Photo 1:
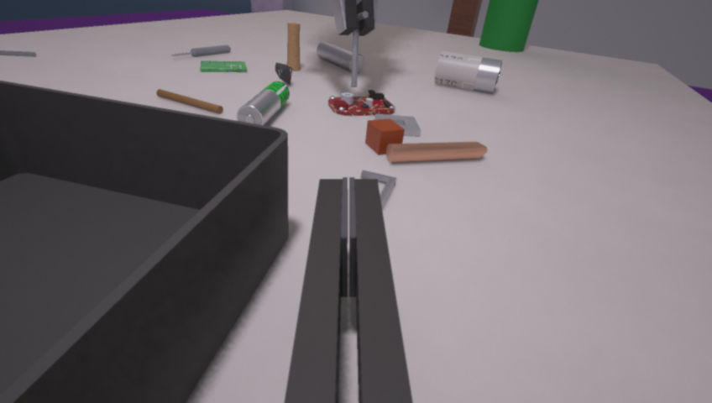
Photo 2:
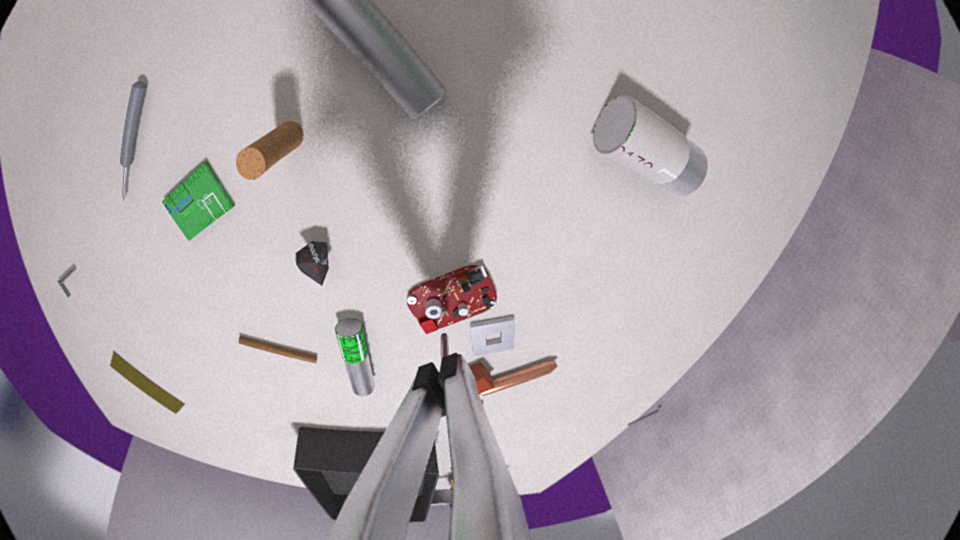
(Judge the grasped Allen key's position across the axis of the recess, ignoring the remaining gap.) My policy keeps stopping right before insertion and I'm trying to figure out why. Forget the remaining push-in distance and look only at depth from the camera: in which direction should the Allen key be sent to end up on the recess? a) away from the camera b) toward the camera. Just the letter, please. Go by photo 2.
b
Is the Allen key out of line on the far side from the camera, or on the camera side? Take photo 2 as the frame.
On the far side from the camera, 11.5 mm.
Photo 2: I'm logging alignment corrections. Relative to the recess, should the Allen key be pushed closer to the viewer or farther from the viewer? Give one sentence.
It should be pushed closer to the viewer.
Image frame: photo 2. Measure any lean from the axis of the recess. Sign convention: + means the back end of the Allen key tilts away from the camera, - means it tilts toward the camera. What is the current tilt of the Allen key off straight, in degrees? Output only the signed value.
-15.6
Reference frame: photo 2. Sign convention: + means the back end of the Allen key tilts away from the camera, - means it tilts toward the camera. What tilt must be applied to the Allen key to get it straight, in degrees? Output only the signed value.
+15.6
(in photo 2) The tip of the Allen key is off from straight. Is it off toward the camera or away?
away
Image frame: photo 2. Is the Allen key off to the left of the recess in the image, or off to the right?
It's off to the right.
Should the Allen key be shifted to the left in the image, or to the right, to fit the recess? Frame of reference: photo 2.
It should be shifted to the left.
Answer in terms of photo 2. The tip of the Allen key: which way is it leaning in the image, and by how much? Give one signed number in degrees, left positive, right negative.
-3.3°
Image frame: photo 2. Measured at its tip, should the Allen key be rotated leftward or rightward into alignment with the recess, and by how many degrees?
Leftward, 3.3°
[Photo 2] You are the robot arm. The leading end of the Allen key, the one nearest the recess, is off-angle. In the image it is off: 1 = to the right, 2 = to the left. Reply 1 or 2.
1
